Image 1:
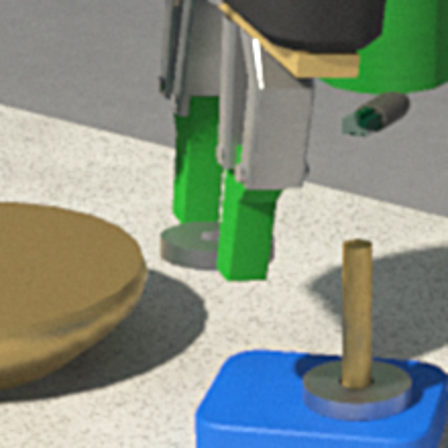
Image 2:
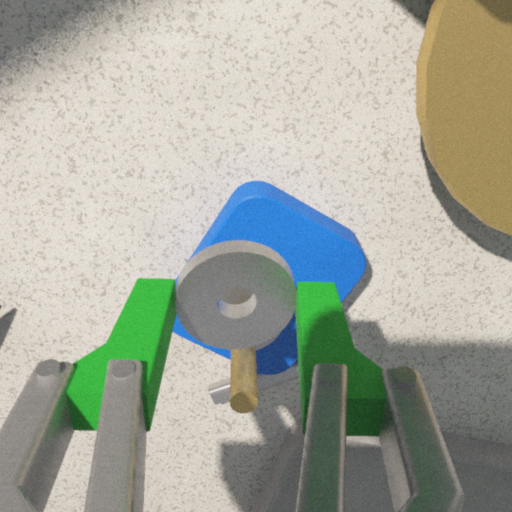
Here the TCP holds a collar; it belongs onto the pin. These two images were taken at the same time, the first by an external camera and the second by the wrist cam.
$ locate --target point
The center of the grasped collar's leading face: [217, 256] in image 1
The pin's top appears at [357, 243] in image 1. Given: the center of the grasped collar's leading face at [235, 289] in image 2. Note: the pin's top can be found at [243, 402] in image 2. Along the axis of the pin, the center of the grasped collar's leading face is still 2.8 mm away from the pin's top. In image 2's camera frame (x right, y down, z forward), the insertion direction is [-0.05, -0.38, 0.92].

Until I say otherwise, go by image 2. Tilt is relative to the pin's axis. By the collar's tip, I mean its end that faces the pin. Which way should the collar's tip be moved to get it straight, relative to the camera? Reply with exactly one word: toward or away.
away
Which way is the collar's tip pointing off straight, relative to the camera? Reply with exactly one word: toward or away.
toward
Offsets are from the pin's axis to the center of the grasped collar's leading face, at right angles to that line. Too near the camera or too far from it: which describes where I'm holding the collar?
Too near the camera.
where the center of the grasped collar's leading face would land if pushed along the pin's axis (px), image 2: [235, 283]
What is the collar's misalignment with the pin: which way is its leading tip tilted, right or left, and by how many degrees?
Left, 4 degrees
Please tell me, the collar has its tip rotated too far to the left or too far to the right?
Too far to the left.
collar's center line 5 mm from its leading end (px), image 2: [236, 301]
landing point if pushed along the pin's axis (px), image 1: [217, 266]
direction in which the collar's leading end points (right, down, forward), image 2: [-0.11, -0.45, 0.89]
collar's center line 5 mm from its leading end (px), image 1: [217, 238]
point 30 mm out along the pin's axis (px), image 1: [358, 140]
